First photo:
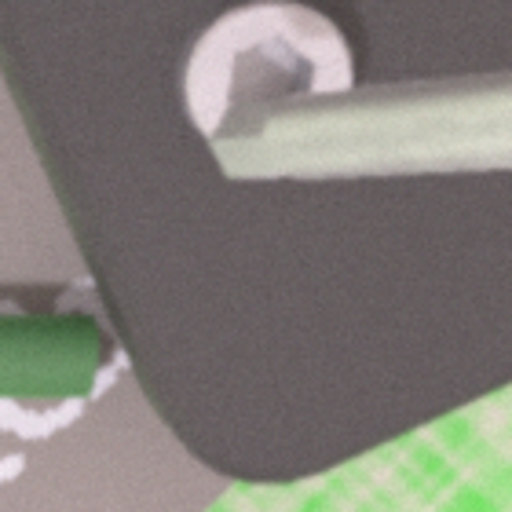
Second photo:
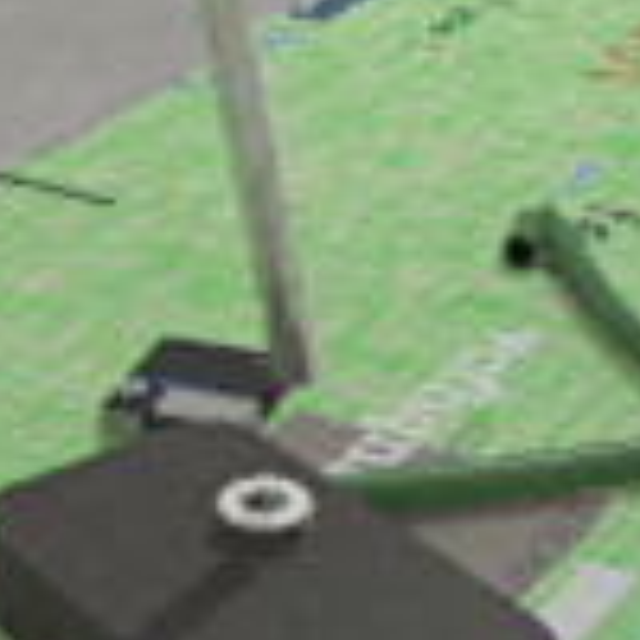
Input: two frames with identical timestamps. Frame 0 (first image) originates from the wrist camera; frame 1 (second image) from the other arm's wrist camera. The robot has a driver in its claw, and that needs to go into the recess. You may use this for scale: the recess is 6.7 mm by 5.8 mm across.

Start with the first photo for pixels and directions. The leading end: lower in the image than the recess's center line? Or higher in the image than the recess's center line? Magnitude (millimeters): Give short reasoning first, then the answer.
Leading end at [246, 141], recess at [273, 82]
Gap along the axis ≈ 15.8 mm
Pushed straight in, it lands at [203, 113]
Its miss has a component of 27.0 px toward the bottom of the picture
Scale that way ≈ 13.31 px/mm
Offset = 27.0 / 13.31 = 2.0 mm
So: 2.0 mm lower
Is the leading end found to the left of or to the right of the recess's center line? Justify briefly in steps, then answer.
Leading end at [246, 141], recess at [273, 82]
Gap along the axis ≈ 15.8 mm
Pushed straight in, it lands at [203, 113]
Its miss has a component of 70.6 px to the left
Scale that way ≈ 14.0 px/mm
Offset = 70.6 / 14.0 = 5.0 mm
So: left
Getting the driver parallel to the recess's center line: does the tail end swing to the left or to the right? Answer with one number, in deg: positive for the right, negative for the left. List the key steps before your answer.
Leading end at [246, 141]
30 mm back along its center line: [438, 125]
If it were straight, that would be at [346, 204]
The difference has a component of 98.2 px to the right
At about 16.51 px/mm, that's 98.2 / 16.51 = 5.9 mm
Its tail end leans asin(5.9 / 30) = 11° that way, so its leading end points to the left
So: -11
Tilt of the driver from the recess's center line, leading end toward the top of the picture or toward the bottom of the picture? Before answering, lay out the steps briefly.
Leading end at [246, 141]
30 mm back along its center line: [438, 125]
If it were straight, that would be at [346, 204]
The difference has a component of 69.0 px toward the top of the picture
At about 16.05 px/mm, that's 69.0 / 16.05 = 4.3 mm
Its tail end leans asin(4.3 / 30) = 8° that way, so its leading end points toward the bottom of the picture
So: down
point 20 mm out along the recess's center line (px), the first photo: [333, 114]
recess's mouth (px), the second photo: [264, 500]
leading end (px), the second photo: [296, 377]
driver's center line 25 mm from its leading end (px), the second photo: [264, 217]
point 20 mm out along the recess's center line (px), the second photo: [262, 361]
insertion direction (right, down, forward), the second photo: [0.05, 0.84, 0.54]
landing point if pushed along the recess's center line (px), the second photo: [297, 486]
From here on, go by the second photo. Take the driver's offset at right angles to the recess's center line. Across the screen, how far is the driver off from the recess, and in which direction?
4.2 mm to the right
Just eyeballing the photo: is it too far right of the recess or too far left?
It's too far right.
